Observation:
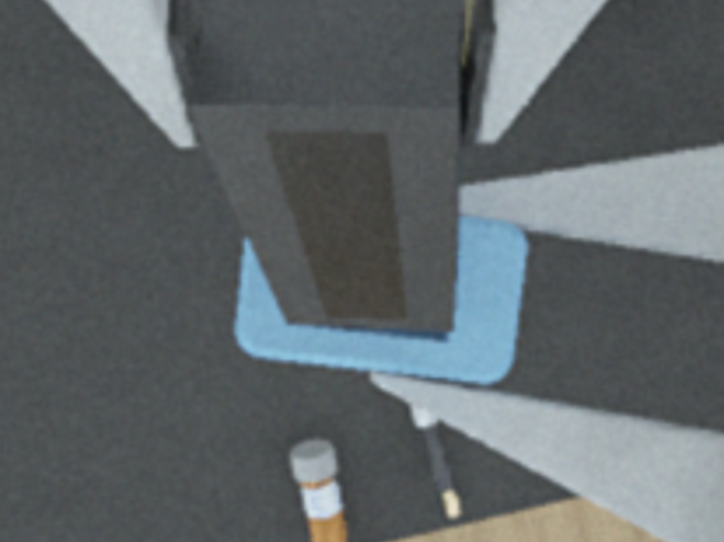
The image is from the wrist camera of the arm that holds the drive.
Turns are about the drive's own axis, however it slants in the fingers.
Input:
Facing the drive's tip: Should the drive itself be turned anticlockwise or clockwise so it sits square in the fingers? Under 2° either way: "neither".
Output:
Clockwise
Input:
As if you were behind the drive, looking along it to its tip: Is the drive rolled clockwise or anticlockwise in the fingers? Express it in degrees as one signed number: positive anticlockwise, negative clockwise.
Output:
-5
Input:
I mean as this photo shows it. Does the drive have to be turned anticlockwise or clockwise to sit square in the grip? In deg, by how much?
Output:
5° anticlockwise
